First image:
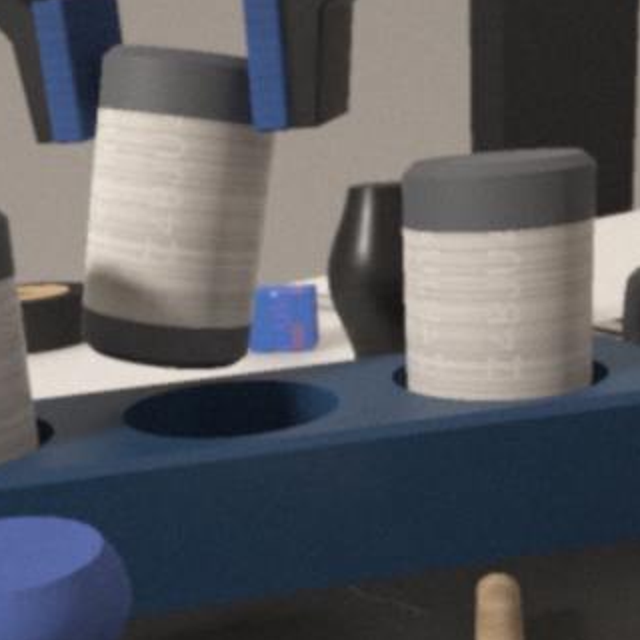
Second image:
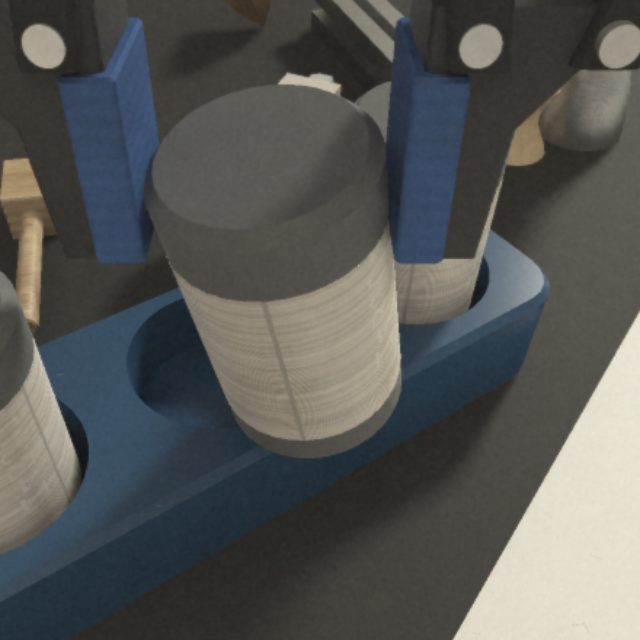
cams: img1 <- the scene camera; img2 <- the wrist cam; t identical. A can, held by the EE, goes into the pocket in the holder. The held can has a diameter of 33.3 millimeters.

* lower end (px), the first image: (163, 353)
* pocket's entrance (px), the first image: (229, 406)
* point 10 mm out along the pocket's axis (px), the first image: (225, 353)
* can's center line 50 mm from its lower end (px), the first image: (190, 89)
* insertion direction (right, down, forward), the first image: [0.08, 0.95, 0.30]
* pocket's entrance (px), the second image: (220, 354)
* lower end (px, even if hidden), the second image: (315, 387)
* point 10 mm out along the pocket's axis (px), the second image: (216, 320)
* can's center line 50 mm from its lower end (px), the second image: (267, 186)
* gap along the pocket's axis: 6 mm
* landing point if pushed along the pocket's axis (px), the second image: (314, 408)
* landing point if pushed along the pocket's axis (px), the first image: (166, 384)

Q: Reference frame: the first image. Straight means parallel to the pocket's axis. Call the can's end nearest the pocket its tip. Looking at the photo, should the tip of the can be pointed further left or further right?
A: It should be pointed further right.

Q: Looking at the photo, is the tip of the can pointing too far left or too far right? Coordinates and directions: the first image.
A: It's pointing too far left.

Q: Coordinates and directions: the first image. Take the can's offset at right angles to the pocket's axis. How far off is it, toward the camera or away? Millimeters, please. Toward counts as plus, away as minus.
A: -22 mm

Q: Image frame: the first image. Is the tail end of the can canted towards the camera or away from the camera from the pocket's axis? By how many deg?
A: away, 1°

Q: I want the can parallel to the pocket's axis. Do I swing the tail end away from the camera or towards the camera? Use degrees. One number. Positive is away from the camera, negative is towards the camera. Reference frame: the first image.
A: -1

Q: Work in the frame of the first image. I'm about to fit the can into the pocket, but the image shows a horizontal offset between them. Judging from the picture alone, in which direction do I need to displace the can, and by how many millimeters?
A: Right, 12 mm.

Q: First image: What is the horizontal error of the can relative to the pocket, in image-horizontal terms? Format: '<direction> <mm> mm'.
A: left 12 mm

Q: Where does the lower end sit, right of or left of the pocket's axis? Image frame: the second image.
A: right
